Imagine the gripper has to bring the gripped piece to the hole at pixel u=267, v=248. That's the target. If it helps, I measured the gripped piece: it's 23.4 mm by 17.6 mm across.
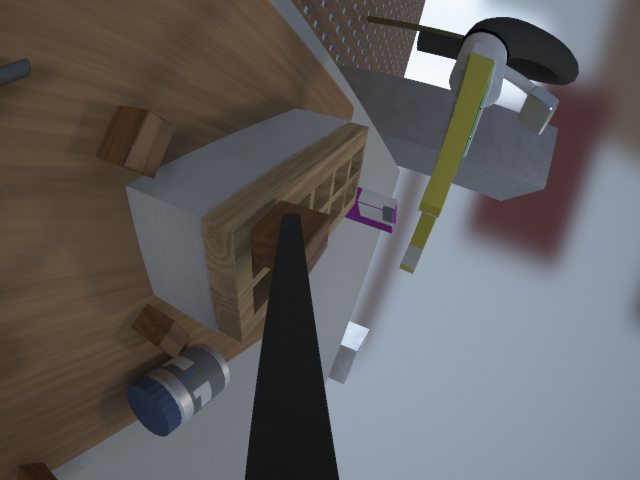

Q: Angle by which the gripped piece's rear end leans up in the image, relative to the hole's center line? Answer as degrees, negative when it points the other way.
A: 2
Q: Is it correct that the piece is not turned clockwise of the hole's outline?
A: Yes
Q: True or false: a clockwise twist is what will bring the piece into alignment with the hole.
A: True
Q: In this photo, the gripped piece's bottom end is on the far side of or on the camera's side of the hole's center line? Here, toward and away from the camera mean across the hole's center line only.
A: camera's side
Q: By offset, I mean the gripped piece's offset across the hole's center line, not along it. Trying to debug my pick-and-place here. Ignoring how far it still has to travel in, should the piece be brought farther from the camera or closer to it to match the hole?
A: Farther
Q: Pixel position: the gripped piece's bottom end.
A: [266, 230]
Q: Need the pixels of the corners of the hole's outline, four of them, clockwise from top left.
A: [251, 245], [282, 217], [280, 250], [252, 280]
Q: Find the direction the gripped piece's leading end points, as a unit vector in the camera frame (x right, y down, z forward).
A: [-0.91, -0.31, 0.28]
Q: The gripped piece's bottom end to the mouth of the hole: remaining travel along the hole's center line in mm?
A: 2 mm
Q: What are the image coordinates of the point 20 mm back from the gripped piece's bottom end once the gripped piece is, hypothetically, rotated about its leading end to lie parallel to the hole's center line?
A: [308, 246]
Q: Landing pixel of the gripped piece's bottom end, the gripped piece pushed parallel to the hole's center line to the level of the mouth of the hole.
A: [263, 229]
